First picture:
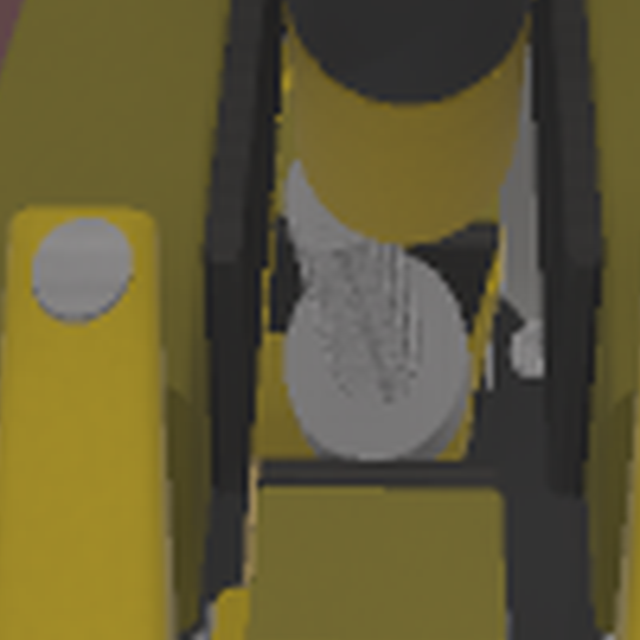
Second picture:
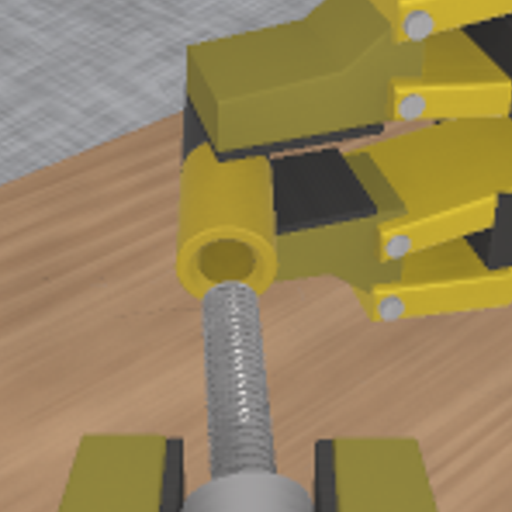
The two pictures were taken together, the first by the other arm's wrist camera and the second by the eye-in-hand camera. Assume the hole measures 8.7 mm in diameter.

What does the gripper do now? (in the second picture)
Tilt the held workpiece's tail end 3.1° to the left and 5.4° toward the viewer, pivoting on its tip. Shift the held workpiece 5 mm away from the viewer. Then slide it straight in.
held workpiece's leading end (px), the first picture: [335, 189]
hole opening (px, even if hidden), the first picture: [406, 121]
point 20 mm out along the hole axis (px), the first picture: [404, 223]
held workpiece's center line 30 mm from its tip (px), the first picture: [373, 344]
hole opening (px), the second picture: [226, 268]
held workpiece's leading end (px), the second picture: [229, 300]
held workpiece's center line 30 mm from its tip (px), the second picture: [245, 499]
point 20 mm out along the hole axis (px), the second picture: [227, 369]
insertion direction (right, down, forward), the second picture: [-0.03, -0.47, 0.88]
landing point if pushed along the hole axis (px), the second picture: [229, 242]
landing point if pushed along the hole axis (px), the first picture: [332, 125]

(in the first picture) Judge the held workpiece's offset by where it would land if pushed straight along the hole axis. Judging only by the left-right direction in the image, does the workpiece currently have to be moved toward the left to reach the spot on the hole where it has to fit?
No

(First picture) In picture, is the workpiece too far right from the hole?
No
